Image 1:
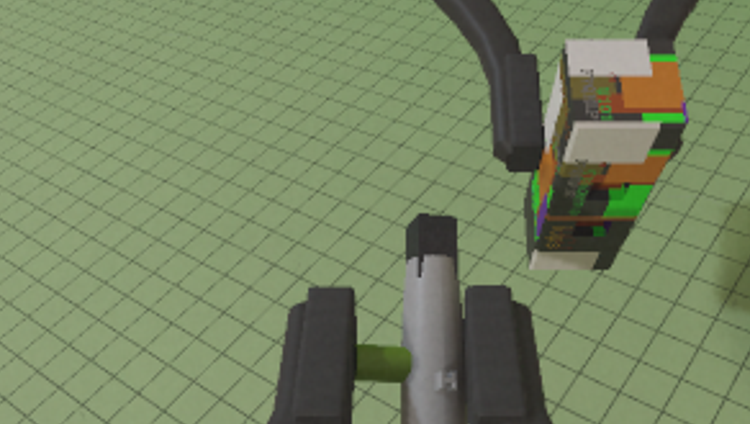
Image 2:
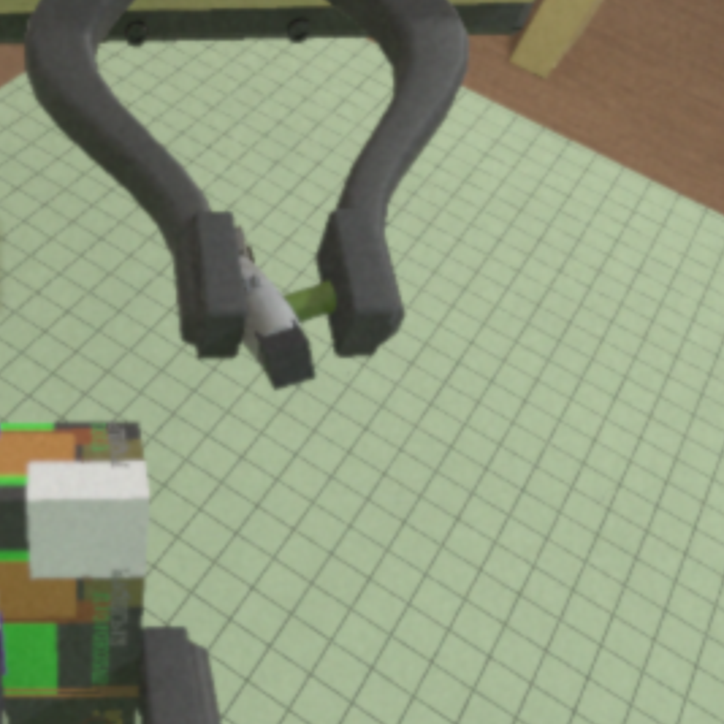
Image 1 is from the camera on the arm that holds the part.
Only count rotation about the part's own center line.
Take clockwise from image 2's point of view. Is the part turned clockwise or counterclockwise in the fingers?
counterclockwise

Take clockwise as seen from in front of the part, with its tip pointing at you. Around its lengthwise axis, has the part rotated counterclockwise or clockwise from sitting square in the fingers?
counterclockwise

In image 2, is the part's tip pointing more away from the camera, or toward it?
toward
